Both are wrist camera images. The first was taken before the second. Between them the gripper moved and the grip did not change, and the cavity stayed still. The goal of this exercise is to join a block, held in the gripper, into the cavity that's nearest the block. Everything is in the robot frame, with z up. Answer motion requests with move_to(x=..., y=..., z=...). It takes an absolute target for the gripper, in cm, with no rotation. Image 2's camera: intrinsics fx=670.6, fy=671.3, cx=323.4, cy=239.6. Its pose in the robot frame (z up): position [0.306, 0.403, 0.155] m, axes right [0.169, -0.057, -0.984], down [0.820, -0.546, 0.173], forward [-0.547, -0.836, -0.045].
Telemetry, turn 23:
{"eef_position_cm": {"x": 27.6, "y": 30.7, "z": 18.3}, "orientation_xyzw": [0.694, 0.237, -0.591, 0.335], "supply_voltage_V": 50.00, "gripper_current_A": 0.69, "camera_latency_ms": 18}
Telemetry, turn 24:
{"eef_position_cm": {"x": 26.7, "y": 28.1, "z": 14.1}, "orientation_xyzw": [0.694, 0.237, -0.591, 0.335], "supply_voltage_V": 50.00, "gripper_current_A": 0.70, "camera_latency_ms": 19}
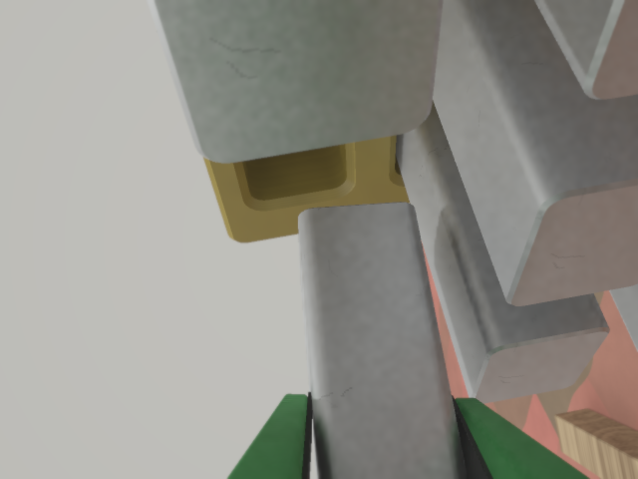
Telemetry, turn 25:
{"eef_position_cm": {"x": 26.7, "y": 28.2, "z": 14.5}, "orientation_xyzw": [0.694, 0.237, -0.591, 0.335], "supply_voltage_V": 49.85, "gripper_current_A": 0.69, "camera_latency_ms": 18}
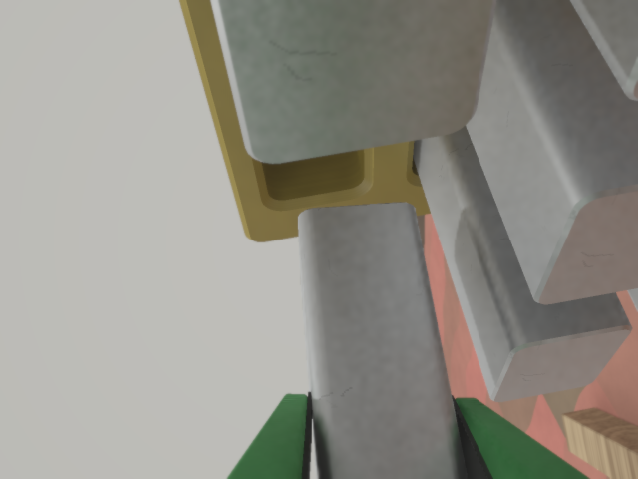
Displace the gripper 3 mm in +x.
move_to(x=27.0, y=28.2, z=14.5)
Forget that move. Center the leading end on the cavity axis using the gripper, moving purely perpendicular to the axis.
move_to(x=26.7, y=27.4, z=14.9)
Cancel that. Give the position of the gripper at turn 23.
{"x": 27.6, "y": 30.7, "z": 18.3}
